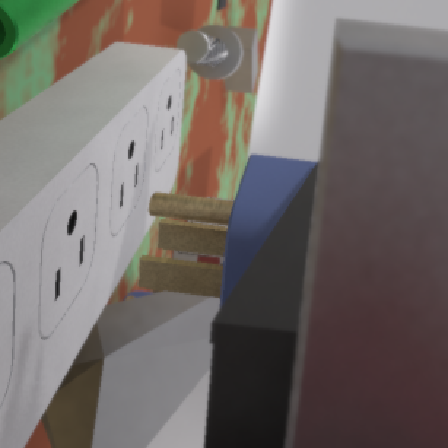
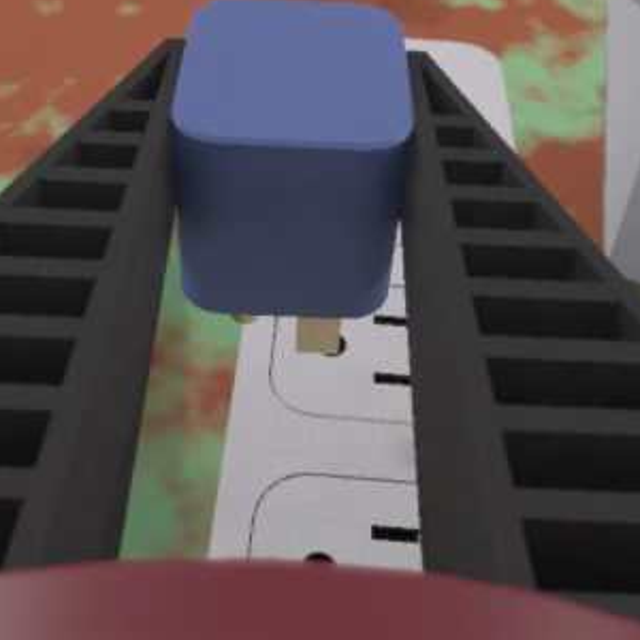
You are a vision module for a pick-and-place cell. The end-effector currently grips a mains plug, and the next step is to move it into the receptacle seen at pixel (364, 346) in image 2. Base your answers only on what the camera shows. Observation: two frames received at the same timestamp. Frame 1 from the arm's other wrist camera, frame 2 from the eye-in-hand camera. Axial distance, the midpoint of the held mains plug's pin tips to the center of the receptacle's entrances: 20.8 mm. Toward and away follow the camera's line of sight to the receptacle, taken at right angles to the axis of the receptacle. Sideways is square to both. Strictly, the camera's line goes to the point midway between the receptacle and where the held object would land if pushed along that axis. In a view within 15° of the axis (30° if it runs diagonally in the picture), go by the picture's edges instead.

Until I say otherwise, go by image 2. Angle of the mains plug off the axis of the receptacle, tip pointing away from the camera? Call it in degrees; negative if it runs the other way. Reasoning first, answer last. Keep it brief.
If it were straight, the mains plug would be seen about 40° from end-on
It's seen about 40° from end-on
Its rear end leans 40 - 40 = 0°
Answer: 0
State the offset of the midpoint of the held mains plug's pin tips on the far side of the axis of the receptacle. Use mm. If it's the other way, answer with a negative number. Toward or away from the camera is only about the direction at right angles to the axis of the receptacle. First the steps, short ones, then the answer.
Image 2: tip at (283, 315), receptacle at (364, 346)
Image 1: tip at (149, 229), receptacle at (71, 246)
Let g be the gap along the axis, d the offset away from image 2's camera, and s the offset to the right in image 2
s ≈ -13.7 mm
In image 2 it looks 2.7 mm out along the axis: 0.62 g + 0.78 d + 0.05 s = 2.7
In image 1 it looks 14.1 mm out along the axis: 0.95 g + 0.27 d + 0.17 s = 14.1
Solving: g = 20.7 mm, d = -12.2 mm
Answer: -12.2
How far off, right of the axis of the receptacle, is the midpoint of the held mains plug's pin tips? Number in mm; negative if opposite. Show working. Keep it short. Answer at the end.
Tip at (283, 315), receptacle at (364, 346)
Gap along the axis ≈ 20.8 mm
Pushed straight in, it lands at (279, 396)
Its miss has a component of 79.5 px left
Scale that way ≈ 5.81 px/mm
Offset = 79.5 / 5.81 = 13.7 mm
Answer: -13.7
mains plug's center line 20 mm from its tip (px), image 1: (246, 241)
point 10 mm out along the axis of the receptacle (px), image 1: (114, 251)
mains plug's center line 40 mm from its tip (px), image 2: (293, 109)
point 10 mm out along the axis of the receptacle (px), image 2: (369, 309)
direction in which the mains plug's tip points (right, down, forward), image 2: [-0.05, 0.79, 0.61]
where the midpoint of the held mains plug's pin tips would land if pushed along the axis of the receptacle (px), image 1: (49, 216)
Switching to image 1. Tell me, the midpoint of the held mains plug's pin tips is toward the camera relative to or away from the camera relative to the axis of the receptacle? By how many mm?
toward, 17.5 mm
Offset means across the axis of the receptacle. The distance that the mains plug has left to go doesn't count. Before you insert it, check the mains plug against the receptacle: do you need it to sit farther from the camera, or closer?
Farther
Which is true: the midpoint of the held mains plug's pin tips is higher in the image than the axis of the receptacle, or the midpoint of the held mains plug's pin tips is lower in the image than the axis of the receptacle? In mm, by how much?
higher, 5.3 mm
